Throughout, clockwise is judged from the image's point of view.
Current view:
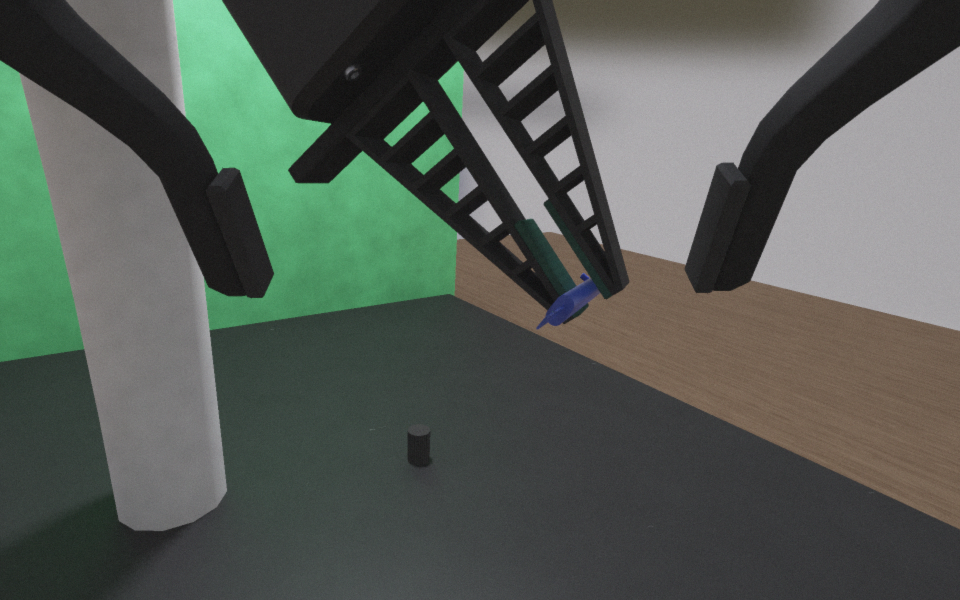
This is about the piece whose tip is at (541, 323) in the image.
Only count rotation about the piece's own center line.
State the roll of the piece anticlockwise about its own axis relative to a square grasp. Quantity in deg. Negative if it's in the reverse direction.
+18
